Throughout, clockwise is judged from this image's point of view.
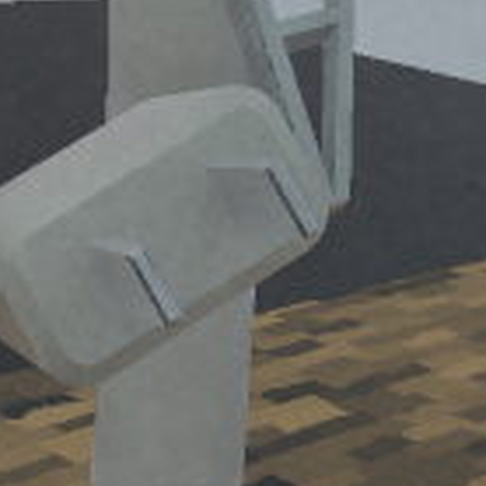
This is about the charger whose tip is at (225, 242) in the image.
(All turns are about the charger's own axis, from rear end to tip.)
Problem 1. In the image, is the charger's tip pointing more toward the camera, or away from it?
toward

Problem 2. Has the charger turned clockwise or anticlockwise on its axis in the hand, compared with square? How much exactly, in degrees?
anticlockwise, 16 deg
